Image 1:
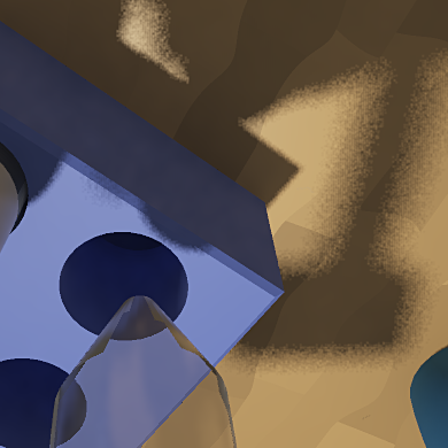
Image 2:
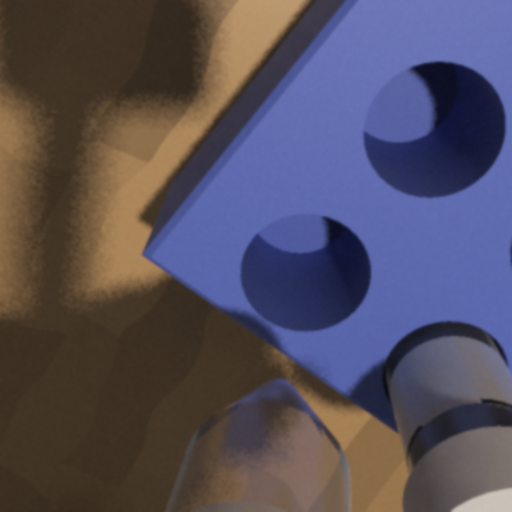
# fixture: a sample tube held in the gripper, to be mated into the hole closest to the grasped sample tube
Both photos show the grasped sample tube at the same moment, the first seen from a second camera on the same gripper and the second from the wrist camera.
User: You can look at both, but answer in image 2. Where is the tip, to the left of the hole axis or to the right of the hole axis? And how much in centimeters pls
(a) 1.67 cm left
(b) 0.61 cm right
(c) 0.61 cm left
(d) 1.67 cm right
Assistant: c
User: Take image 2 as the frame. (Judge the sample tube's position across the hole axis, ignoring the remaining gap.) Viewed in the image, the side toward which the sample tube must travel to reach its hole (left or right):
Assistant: Right
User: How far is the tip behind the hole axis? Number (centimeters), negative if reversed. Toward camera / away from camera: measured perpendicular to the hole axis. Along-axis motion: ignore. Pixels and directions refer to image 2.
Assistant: +1.14
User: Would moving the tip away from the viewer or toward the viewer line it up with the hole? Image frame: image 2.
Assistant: Toward
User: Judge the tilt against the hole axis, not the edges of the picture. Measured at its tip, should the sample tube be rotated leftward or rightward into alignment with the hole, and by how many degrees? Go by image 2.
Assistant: Leftward, 5°
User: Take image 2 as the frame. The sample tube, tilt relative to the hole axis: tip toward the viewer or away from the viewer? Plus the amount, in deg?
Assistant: Away, 5 deg
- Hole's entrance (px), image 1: [124, 288]
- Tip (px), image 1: [139, 310]
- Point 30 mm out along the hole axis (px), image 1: [109, 382]
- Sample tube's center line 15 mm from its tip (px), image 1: [141, 371]
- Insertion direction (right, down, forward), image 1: [-0.06, -0.40, 0.91]
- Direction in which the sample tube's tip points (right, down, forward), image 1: [-0.14, -0.47, 0.87]
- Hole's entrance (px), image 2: [305, 274]
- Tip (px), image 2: [278, 394]
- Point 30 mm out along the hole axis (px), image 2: [311, 354]
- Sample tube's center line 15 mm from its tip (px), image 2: [270, 444]
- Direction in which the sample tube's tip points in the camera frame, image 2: [0.12, -0.25, 0.96]
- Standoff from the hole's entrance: 2.51 cm
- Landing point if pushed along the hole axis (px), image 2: [278, 322]
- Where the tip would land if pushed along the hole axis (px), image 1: [147, 240]
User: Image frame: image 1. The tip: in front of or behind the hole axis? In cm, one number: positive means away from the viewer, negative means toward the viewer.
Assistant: -1.24
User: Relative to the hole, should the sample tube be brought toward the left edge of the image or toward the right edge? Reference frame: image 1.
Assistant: It should be brought toward the left edge.
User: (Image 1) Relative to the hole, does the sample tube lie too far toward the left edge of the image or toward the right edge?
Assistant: It lies too far toward the right edge.
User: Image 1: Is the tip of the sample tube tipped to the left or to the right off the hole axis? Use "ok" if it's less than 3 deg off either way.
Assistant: Left
